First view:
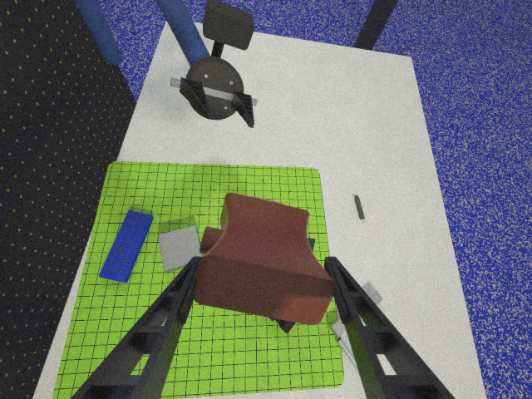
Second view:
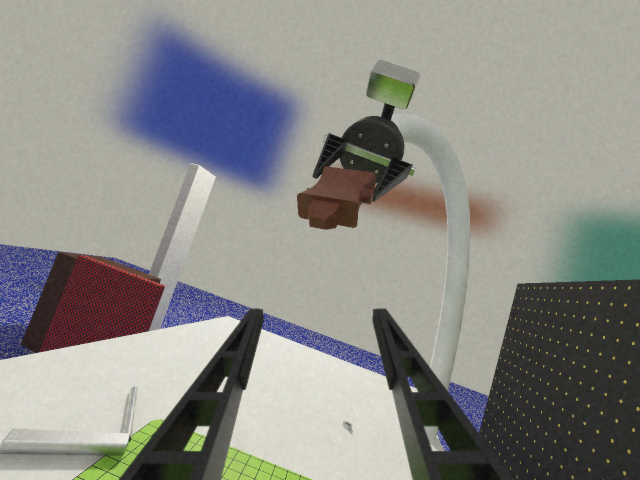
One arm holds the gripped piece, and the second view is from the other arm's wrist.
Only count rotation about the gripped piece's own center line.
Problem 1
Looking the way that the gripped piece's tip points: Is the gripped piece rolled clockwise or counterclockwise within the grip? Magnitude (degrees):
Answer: clockwise, 15°
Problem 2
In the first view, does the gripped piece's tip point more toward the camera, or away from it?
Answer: away
